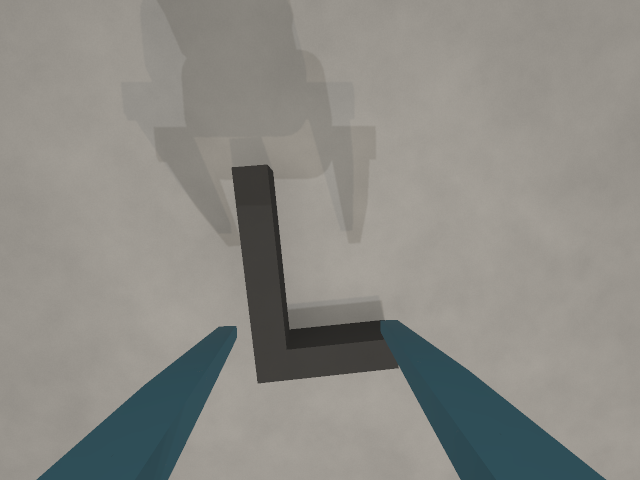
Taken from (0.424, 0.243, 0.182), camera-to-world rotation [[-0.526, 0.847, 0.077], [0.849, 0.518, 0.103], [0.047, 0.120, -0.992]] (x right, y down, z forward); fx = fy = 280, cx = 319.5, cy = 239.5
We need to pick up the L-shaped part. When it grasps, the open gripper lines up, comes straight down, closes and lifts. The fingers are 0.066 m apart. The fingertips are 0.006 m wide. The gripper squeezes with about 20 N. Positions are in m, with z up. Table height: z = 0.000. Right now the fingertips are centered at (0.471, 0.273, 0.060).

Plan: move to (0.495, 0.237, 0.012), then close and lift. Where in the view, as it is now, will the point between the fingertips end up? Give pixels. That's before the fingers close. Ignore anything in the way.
(239, 298)

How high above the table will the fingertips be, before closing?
0.012 m

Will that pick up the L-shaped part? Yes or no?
Yes
